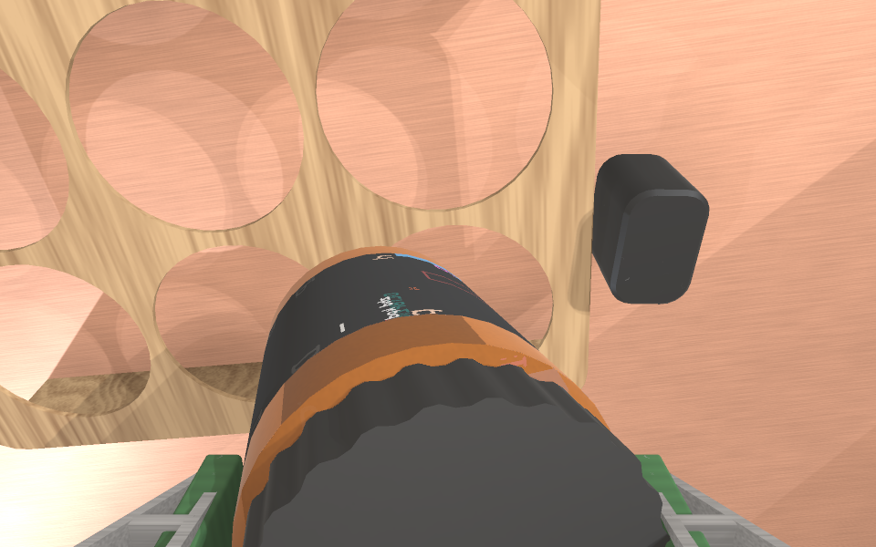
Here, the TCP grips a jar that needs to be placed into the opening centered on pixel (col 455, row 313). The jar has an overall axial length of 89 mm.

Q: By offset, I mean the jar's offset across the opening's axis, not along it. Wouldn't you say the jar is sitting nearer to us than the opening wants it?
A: Yes

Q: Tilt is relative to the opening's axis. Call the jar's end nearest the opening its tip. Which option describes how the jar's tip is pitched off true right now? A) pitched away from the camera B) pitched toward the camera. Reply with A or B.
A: A

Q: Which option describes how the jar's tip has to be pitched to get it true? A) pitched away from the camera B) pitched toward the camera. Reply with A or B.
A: B

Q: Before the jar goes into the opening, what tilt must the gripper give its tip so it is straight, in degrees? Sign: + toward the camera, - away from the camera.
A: +17°

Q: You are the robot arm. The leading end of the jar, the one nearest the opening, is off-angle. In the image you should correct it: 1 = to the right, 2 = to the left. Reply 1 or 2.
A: 1

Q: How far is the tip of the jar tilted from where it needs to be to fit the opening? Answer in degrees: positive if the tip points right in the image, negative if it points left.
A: -12°

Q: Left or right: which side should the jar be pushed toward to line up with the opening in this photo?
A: right

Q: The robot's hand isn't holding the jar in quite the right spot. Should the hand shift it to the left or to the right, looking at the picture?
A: It should shift it to the right.
